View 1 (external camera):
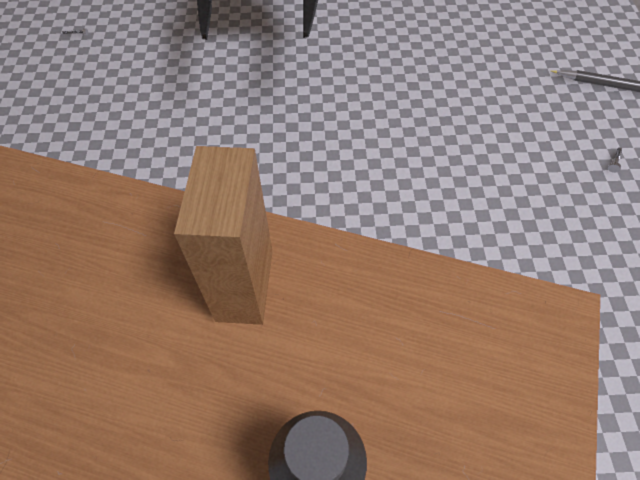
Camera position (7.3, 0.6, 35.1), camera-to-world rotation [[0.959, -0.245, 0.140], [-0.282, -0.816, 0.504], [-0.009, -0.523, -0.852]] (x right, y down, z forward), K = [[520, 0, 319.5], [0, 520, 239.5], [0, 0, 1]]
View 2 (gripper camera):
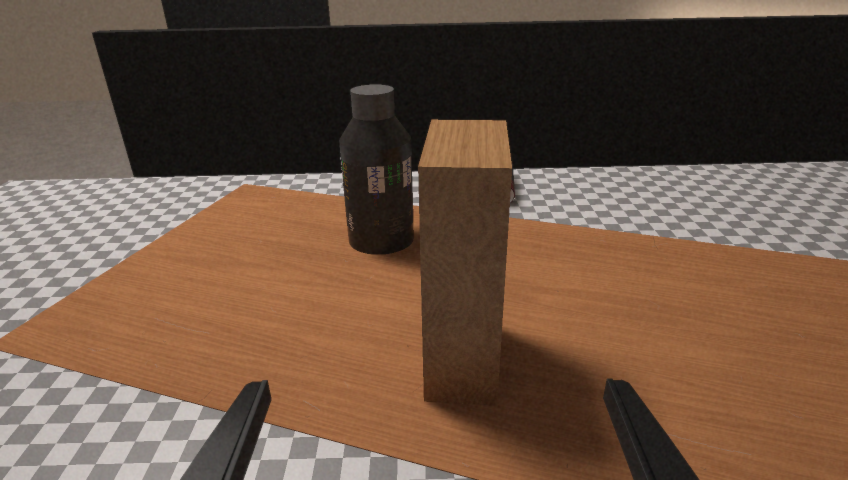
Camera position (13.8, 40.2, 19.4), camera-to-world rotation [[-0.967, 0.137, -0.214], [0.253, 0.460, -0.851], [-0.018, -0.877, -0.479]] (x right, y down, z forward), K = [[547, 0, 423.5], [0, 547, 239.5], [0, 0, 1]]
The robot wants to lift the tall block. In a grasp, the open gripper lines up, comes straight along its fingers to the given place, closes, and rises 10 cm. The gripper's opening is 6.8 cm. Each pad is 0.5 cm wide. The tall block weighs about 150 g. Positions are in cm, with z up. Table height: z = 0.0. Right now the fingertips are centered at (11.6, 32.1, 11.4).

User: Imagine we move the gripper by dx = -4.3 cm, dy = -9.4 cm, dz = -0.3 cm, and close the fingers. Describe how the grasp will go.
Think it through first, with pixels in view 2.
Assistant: Open fingertips: (385, 195) and (570, 193)
Their height above the table: 11.1 cm
Way in: clear.
Between the pads: nothing. They close 0.5 cm short of it.
Answer: The fingers miss it, and close on air.
